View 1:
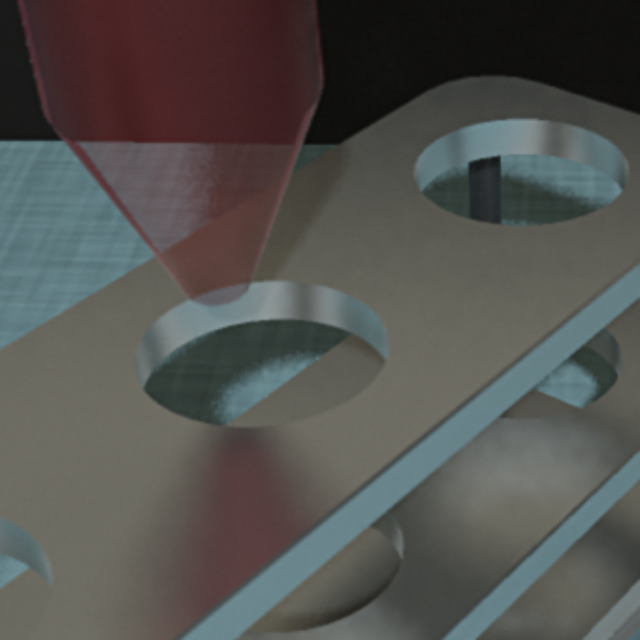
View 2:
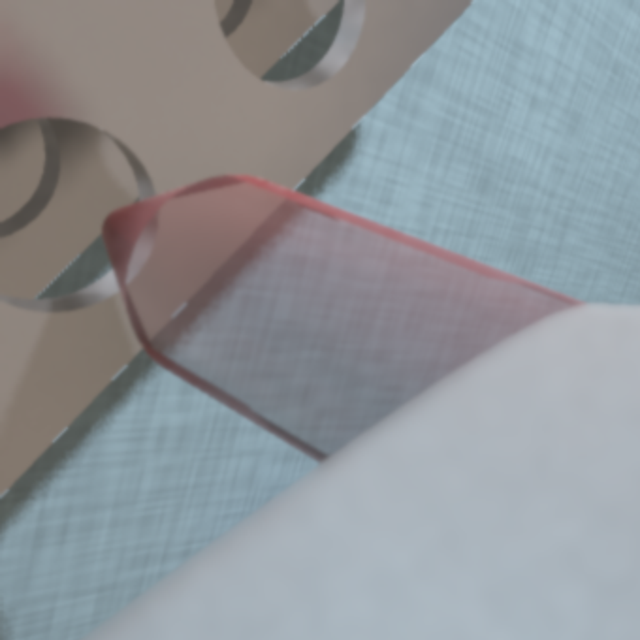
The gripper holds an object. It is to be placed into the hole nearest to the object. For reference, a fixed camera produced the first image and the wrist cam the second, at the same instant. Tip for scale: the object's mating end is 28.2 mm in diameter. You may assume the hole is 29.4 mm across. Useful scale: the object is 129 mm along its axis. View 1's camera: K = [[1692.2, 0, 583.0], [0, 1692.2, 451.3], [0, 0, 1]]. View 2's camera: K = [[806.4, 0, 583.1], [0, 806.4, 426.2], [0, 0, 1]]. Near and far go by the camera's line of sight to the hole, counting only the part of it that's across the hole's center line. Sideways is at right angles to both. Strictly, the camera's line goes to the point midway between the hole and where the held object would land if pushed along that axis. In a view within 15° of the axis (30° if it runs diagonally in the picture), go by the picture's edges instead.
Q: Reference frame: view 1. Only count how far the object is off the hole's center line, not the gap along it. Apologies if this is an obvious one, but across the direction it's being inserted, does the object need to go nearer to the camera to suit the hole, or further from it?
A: further
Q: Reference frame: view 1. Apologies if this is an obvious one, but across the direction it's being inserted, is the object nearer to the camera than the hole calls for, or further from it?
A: nearer
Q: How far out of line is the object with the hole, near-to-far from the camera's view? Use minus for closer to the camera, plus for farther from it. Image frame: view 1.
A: -1.5 mm
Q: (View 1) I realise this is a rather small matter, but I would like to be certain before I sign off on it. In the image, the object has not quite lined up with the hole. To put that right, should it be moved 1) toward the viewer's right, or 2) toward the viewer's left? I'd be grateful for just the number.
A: 1
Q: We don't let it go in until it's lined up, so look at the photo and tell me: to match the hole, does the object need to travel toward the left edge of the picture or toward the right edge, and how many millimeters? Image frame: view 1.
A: Toward the right edge, 4.1 mm
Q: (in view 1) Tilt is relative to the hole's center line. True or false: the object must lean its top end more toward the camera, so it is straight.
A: False
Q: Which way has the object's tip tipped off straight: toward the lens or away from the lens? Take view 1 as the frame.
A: Away from the lens, by 3°.
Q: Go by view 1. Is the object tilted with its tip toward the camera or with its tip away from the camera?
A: It's tilted 3° with its tip away from the camera.
